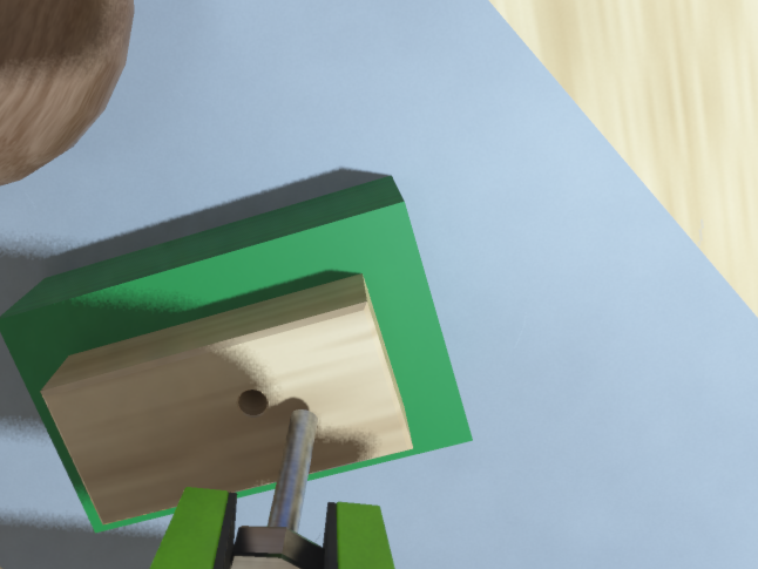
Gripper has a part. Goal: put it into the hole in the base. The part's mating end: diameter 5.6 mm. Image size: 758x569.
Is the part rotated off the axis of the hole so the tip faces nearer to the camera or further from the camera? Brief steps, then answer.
If it were straight, the part would be seen about 35° from end-on
It's seen about 59° from end-on
Its rear end leans 59 - 35 = 24° further from the camera, so its tip points nearer to the camera
Final answer: Nearer

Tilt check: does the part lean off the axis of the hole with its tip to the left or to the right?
Right

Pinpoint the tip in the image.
x=304, y=417

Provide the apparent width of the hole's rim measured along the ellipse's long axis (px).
29 px

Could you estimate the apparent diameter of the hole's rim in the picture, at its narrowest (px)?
25 px

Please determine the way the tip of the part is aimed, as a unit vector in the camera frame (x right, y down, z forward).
[0.18, -0.61, 0.77]

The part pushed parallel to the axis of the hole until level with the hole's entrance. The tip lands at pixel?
x=304, y=408
